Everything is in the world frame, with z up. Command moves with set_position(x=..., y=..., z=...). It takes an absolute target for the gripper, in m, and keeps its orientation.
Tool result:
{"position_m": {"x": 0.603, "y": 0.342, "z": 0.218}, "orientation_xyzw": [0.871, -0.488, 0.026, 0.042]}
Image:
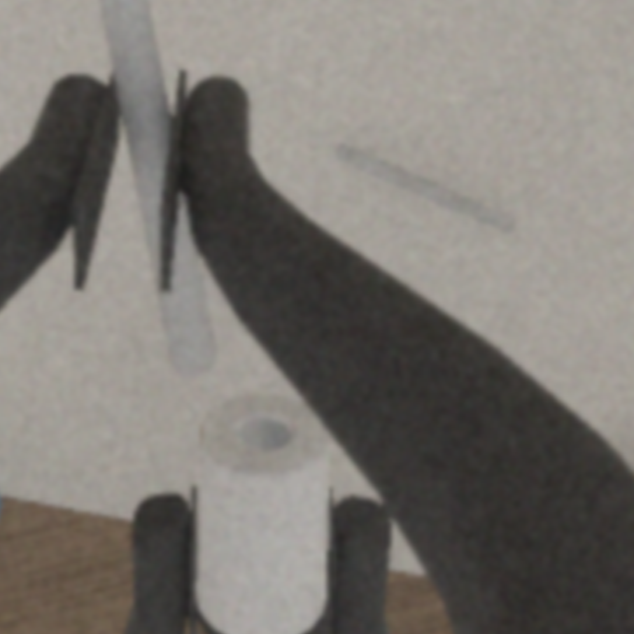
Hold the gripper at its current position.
set_position(x=0.603, y=0.342, z=0.218)
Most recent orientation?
[0.871, -0.488, 0.026, 0.042]
